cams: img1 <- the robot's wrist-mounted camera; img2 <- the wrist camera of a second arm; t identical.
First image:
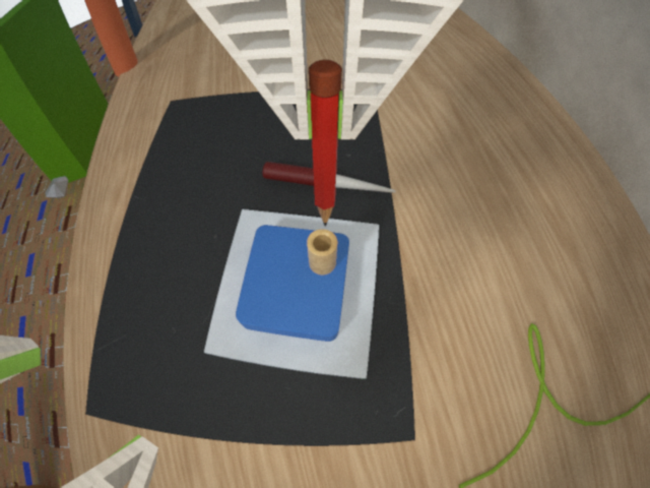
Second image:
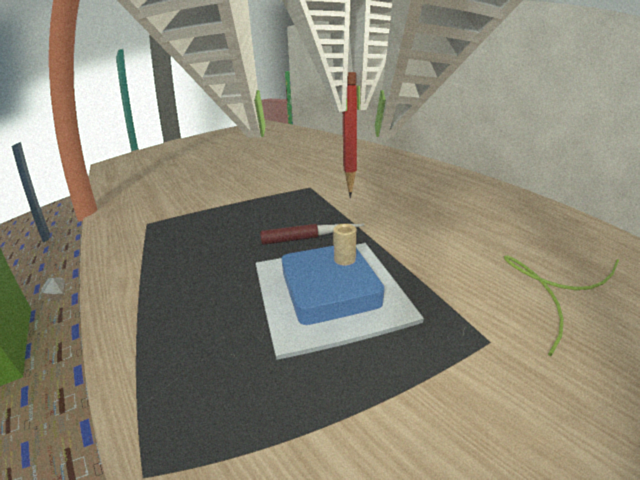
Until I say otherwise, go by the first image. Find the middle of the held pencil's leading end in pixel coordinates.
(325, 225)
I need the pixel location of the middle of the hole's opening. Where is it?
(322, 241)
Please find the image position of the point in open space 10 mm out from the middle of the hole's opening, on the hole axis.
(322, 233)
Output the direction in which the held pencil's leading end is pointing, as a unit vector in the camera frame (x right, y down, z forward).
[0.00, 0.47, 0.88]
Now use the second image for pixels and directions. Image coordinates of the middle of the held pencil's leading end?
(350, 198)
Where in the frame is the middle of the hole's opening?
(344, 228)
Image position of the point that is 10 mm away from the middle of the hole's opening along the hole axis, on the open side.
(344, 217)
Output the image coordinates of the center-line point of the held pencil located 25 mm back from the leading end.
(350, 166)
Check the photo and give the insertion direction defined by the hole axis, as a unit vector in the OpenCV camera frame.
[0.04, 0.87, 0.50]
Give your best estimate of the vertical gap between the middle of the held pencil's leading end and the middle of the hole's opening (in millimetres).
28.7
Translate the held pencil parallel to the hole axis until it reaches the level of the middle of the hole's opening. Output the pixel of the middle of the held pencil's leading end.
(350, 231)
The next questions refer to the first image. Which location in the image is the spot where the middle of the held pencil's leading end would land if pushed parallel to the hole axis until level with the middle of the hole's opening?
(325, 250)
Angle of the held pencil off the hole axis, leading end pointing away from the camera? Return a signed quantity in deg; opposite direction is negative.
0.0
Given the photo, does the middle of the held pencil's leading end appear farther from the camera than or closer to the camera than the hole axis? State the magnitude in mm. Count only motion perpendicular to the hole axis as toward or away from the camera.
6.0 mm closer
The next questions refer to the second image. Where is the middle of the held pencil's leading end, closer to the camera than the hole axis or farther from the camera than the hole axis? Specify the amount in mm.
4.5 mm closer
